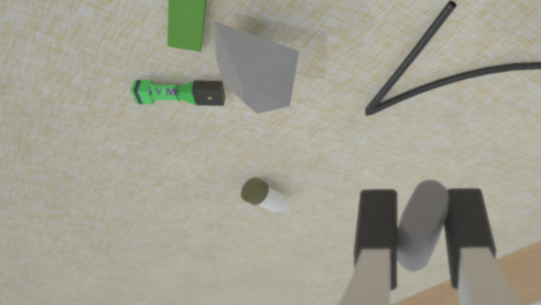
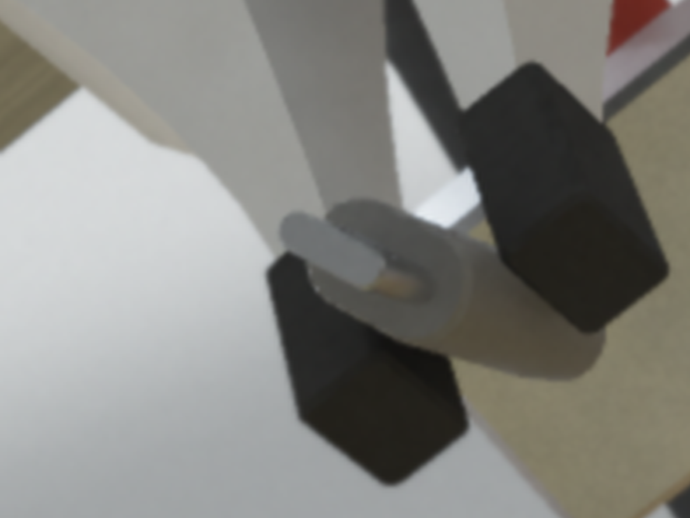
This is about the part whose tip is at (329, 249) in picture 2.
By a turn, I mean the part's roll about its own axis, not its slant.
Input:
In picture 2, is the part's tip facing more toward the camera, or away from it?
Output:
Toward
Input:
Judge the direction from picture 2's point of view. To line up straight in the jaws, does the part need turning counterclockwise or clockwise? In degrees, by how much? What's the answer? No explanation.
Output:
Clockwise, 27.9 degrees
